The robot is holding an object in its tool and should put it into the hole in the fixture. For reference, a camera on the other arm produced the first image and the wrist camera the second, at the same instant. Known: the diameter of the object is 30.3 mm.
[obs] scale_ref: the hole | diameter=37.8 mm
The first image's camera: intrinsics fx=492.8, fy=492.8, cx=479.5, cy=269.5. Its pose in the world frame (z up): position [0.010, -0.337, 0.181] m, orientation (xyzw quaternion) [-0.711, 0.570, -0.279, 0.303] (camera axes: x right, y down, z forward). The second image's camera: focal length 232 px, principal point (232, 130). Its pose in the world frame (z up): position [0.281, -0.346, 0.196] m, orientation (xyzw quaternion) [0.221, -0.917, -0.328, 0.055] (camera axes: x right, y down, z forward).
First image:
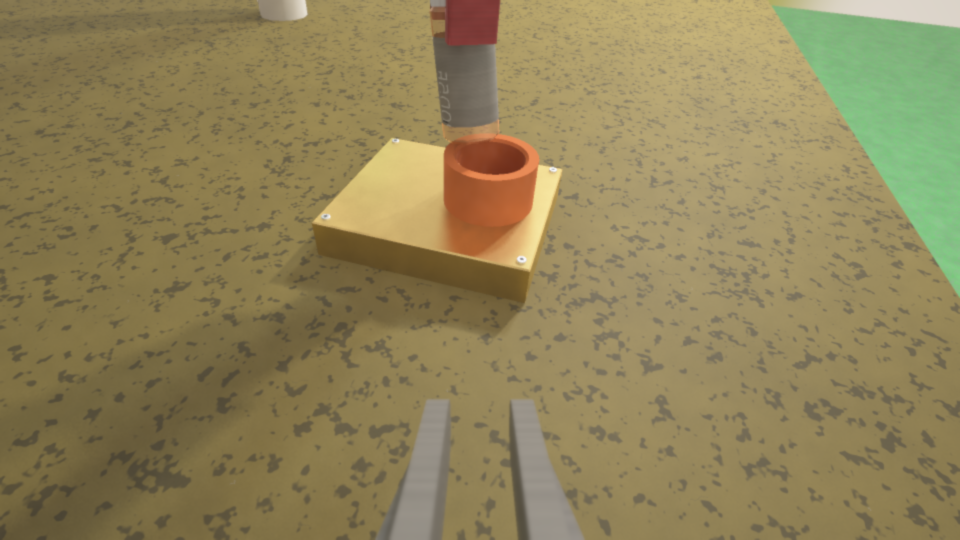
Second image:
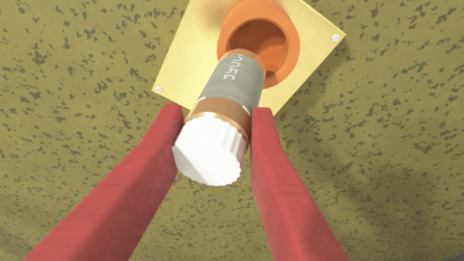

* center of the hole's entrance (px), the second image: (257, 53)
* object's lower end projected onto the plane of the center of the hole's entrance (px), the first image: (471, 148)
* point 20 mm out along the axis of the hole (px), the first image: (494, 120)
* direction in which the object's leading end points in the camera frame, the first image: [0.07, 0.84, 0.54]
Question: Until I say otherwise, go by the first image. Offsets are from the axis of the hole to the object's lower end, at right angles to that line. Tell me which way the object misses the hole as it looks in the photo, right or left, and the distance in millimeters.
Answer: Left, 11.3 millimeters
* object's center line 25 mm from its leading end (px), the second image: (233, 92)
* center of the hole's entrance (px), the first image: (491, 155)
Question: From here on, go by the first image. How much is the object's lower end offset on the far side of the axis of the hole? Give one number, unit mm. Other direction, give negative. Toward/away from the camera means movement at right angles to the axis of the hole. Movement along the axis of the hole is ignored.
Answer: +6.7
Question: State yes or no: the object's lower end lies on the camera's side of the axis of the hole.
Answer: no
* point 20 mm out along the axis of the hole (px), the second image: (259, 66)
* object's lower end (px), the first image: (471, 136)
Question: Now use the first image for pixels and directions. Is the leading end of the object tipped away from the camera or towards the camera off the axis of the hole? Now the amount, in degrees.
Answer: 9 degrees towards
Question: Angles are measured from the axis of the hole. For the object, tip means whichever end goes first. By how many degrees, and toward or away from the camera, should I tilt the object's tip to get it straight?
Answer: 9 degrees, away from the camera.
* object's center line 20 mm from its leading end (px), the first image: (468, 98)
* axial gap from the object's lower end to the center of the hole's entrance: 6.7 mm
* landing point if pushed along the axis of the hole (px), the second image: (242, 66)
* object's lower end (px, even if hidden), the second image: (241, 70)
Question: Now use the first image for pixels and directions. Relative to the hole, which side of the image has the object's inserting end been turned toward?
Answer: Right
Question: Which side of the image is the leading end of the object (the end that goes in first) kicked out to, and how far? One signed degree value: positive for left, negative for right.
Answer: -7°
